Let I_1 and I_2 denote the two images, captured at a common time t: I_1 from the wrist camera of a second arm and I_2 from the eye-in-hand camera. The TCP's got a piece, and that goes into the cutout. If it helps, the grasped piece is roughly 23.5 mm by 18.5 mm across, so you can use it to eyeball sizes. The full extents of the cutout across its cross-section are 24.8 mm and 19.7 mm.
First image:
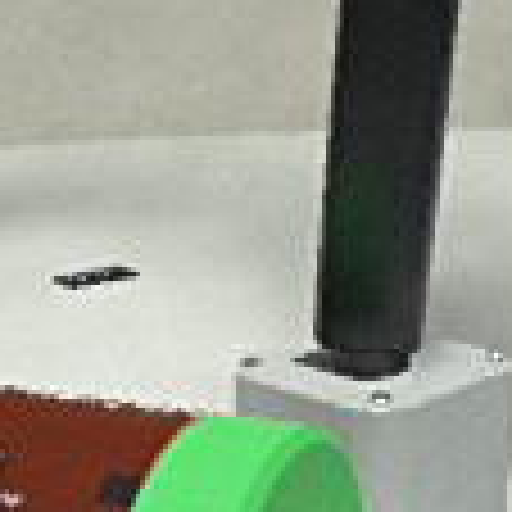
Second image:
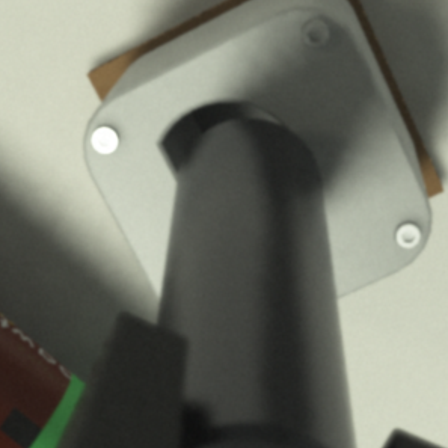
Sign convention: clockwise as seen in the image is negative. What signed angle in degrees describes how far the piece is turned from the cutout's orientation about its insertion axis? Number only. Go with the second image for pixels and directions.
37.8
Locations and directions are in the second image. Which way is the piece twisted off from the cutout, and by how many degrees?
Counterclockwise, 37.8°
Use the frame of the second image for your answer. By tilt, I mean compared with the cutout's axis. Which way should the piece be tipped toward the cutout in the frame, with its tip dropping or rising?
dropping
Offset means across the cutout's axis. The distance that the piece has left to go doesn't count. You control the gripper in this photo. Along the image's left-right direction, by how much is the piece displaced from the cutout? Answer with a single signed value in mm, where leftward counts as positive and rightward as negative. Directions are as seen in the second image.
-4 mm
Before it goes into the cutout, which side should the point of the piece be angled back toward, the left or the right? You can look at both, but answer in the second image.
It should be angled back toward the right.
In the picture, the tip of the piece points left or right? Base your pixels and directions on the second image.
left
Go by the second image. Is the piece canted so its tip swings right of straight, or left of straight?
Left
